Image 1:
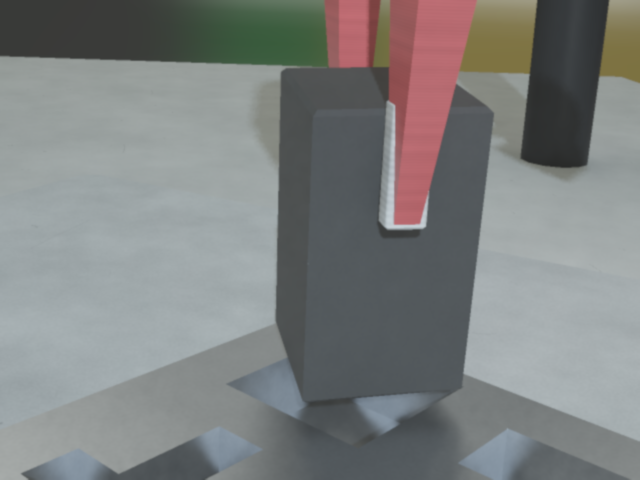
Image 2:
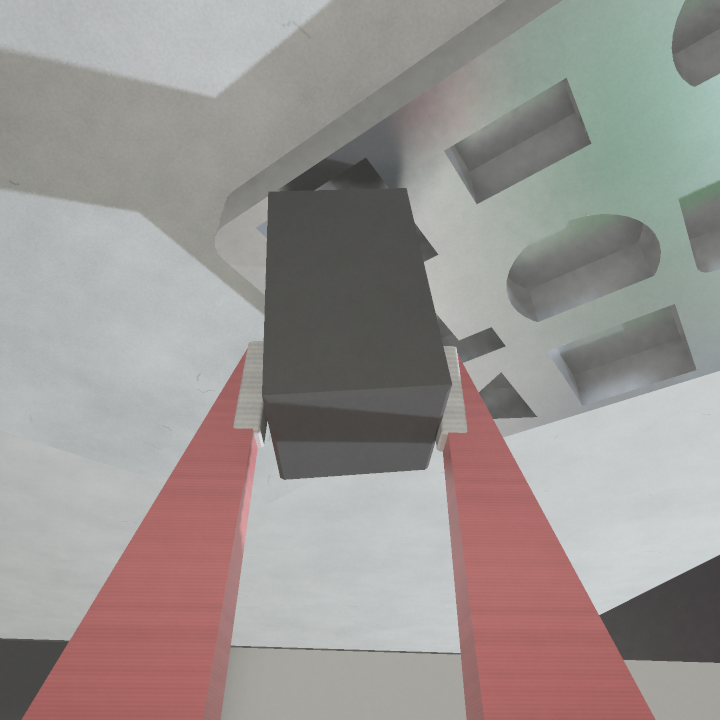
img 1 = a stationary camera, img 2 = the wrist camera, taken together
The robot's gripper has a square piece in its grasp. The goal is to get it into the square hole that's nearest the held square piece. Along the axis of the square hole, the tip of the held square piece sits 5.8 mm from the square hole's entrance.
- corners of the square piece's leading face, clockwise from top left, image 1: (280, 326), (410, 317), (455, 389), (306, 402)
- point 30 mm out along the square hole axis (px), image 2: (346, 312)
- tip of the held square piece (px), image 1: (363, 356)
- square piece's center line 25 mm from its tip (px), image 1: (369, 260)
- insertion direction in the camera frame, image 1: [-0.04, 0.95, 0.31]
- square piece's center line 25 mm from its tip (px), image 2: (344, 304)
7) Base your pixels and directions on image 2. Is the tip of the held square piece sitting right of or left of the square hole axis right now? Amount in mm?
3.3 mm left
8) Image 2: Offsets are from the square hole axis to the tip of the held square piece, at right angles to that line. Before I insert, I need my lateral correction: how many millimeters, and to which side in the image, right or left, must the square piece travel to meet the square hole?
3.3 mm, right
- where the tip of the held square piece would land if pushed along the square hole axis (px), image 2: (339, 228)
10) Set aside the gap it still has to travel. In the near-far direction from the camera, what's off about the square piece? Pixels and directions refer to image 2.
It's too near the camera.
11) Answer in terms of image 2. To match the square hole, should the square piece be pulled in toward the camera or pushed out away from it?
Pushed out
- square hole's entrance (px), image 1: (345, 385)
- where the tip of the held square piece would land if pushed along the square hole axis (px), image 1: (361, 378)
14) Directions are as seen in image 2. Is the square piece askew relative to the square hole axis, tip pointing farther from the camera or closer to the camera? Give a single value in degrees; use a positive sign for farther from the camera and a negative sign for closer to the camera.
-1
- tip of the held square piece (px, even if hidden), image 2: (338, 241)
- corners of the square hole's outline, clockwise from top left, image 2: (255, 227), (366, 157), (438, 254), (336, 305)
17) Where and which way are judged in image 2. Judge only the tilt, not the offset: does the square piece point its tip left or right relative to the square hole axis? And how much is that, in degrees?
6 degrees left
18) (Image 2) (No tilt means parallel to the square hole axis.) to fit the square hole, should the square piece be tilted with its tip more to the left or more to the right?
right
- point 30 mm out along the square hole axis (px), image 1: (352, 265)
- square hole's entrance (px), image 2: (349, 241)
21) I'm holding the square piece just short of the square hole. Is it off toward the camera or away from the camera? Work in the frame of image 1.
It's off away from the camera.
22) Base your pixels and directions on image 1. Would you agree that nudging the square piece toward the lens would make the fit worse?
No
